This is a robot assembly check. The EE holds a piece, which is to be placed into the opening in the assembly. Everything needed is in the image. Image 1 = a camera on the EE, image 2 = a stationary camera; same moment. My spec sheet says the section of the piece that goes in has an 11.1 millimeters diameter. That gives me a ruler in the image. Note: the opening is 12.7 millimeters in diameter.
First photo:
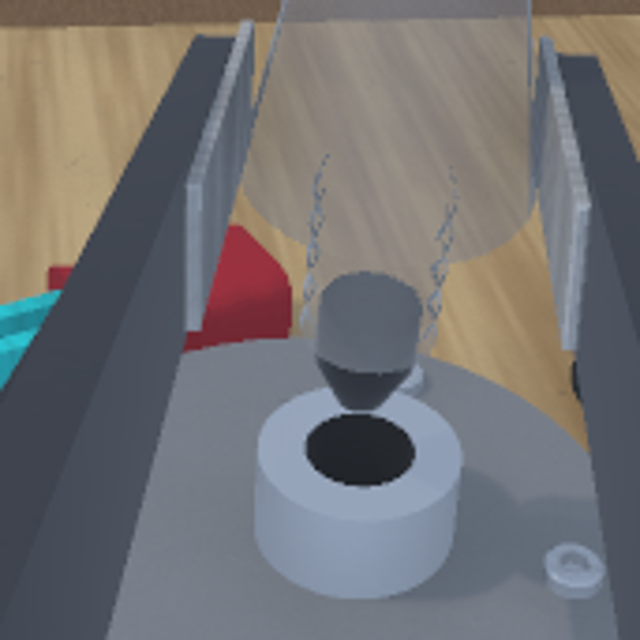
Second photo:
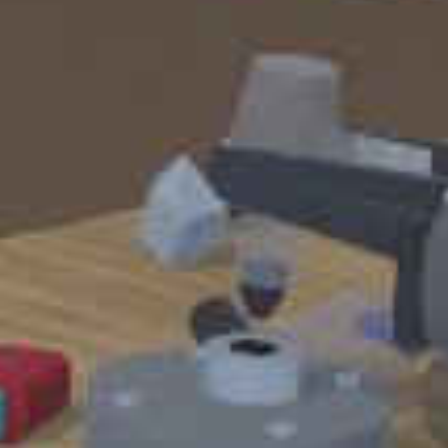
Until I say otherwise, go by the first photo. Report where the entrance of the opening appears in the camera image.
(360, 449)
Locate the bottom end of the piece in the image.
(359, 395)
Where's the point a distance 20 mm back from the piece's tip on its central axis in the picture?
(378, 249)
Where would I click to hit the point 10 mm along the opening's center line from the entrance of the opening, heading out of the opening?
(366, 376)
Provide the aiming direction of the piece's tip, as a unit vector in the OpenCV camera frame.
[-0.11, 0.88, 0.46]
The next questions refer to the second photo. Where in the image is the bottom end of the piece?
(258, 316)
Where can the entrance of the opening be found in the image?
(253, 347)
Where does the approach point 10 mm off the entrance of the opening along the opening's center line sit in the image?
(256, 307)
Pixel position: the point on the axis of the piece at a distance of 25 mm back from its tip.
(273, 217)
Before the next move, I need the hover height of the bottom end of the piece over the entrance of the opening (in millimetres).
8.4
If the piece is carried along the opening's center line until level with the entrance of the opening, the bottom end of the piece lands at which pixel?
(255, 349)
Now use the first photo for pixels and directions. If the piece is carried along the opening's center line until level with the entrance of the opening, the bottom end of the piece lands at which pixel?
(354, 457)
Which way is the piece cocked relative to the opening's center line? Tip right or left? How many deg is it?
2° left
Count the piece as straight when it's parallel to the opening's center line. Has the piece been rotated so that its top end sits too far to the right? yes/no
yes
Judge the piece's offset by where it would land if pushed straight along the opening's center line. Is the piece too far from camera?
No
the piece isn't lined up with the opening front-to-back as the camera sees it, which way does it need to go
back, away from the camera
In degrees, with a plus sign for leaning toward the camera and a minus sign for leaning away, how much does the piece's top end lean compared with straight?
+5°
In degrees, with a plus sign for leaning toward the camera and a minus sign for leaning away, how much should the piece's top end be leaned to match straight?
-5°
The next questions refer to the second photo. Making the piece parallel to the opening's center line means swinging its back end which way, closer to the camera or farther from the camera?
farther
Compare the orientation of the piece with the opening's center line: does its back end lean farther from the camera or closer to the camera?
closer
